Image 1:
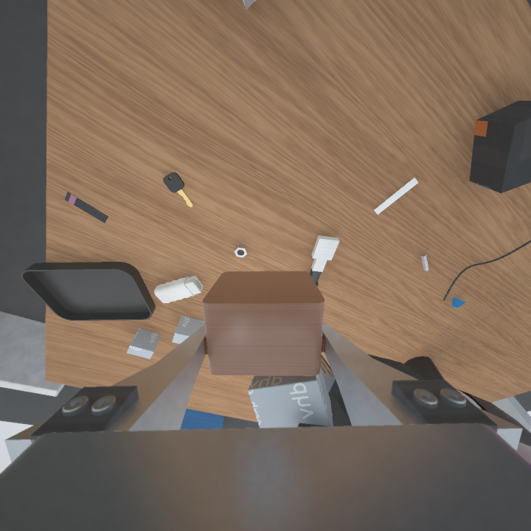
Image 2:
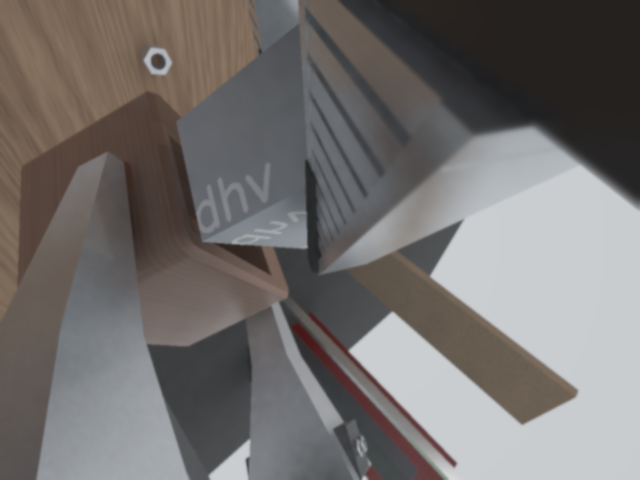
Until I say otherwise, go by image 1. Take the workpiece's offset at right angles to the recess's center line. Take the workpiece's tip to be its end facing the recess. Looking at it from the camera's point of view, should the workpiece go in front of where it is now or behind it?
behind
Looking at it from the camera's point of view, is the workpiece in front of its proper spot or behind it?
front
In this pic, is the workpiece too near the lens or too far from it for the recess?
Too near
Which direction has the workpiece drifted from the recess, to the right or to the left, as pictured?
It has drifted to the right.
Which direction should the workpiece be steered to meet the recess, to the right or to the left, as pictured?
It should be steered to the left.
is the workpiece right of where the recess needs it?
yes
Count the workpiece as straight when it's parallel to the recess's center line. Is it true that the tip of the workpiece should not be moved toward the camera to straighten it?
No
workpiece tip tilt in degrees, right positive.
-17
